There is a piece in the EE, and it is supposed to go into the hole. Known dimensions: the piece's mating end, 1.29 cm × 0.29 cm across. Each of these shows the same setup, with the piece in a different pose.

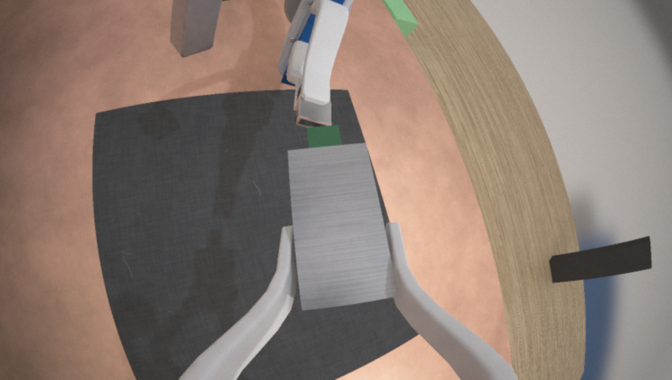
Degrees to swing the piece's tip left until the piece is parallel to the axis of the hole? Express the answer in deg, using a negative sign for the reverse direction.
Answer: -7
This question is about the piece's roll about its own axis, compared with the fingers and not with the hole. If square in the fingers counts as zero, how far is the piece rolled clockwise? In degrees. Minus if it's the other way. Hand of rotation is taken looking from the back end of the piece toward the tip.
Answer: 3
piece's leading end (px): x=322, y=128
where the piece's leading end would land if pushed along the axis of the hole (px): x=322, y=107

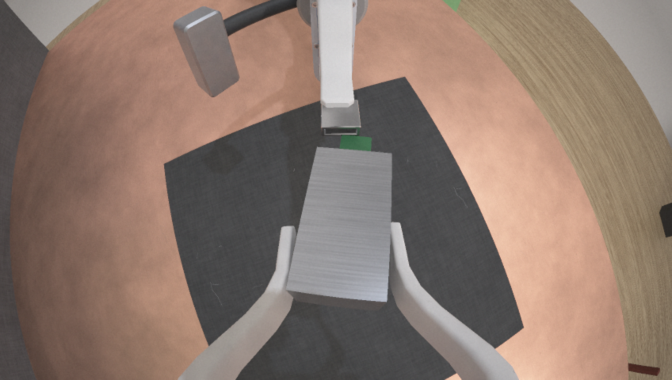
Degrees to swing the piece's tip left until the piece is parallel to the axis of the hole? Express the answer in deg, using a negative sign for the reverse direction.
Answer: 8
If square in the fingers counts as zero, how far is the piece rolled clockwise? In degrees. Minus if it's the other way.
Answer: 0
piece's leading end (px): x=356, y=138
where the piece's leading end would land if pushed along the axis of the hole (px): x=356, y=136

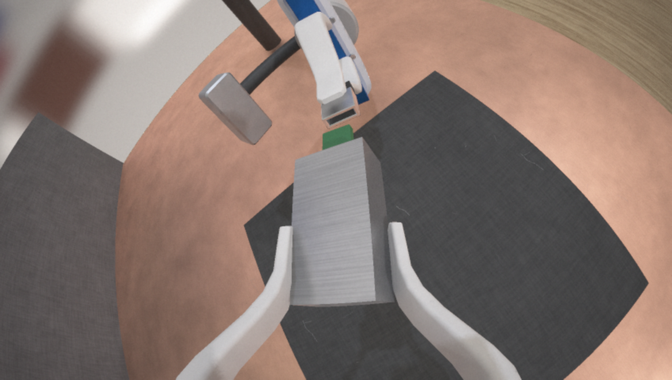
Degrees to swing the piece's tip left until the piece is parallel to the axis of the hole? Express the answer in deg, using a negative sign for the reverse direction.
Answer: 4
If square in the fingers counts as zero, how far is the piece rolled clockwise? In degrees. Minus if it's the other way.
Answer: -26
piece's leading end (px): x=337, y=130
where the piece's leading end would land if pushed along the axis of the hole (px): x=335, y=117

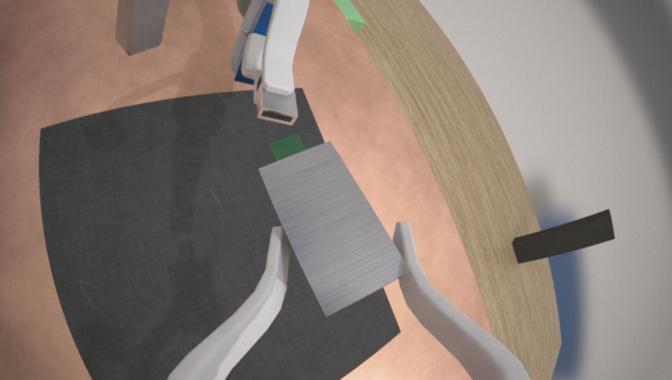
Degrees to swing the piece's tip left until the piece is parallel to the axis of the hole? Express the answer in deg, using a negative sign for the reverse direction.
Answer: -16
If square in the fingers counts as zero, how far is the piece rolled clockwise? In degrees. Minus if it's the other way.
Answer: 4
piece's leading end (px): x=283, y=140
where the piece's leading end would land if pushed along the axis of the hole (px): x=281, y=125
